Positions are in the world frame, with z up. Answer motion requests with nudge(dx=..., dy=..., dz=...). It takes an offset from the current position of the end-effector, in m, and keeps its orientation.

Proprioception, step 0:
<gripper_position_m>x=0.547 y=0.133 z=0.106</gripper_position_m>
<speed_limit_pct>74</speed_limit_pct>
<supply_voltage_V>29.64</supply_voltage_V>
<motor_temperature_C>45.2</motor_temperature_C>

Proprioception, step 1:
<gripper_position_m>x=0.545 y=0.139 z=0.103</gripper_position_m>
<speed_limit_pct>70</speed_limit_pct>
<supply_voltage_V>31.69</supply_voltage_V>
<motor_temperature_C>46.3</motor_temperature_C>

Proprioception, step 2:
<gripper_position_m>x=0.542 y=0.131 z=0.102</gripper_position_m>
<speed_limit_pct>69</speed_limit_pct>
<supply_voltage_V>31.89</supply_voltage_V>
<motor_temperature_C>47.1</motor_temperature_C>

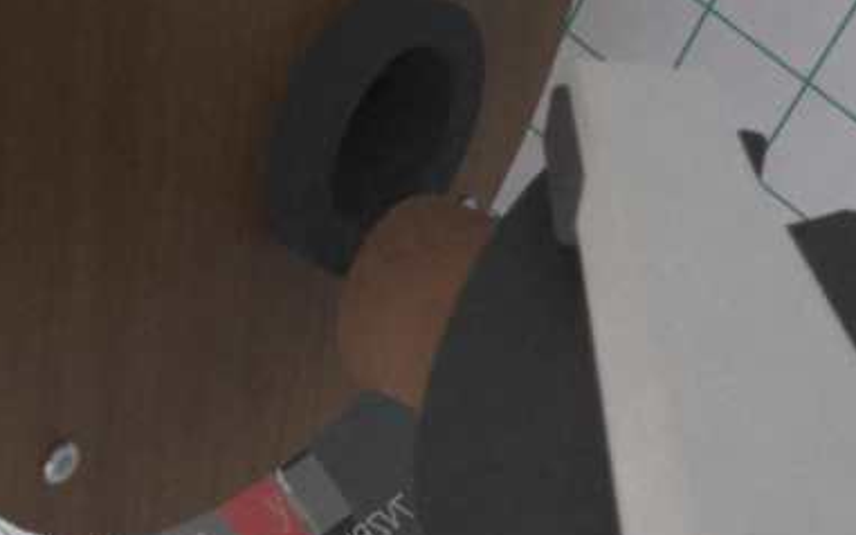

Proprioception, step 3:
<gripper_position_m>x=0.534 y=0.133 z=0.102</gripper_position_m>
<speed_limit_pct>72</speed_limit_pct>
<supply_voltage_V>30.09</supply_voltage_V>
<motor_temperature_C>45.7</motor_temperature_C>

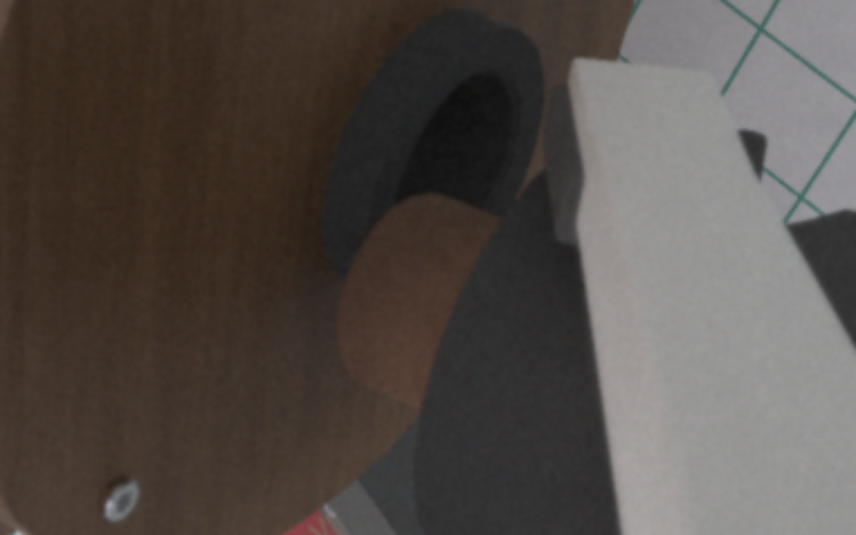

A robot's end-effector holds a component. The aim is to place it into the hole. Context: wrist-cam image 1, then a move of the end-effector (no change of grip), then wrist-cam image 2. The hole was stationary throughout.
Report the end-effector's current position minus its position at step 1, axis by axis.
x=-0.011 y=-0.006 z=-0.001
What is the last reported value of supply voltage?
30.09 V
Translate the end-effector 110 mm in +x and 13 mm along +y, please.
nudge(dx=0.110, dy=0.013, dz=0.000)
